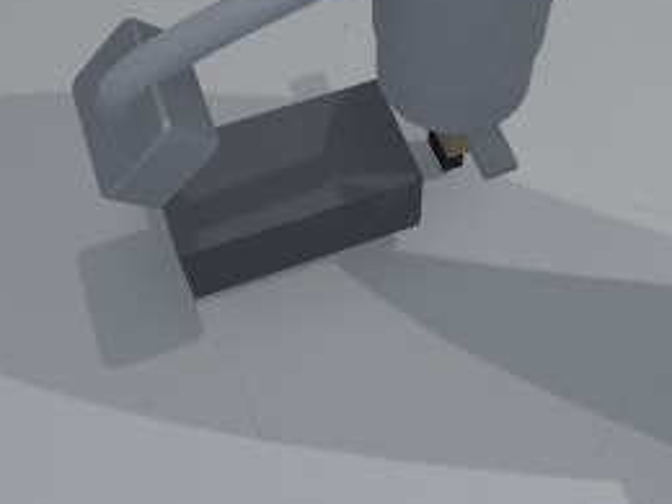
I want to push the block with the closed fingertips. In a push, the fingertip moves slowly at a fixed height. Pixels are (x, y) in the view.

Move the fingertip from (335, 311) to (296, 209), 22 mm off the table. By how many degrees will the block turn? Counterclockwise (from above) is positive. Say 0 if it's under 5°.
0
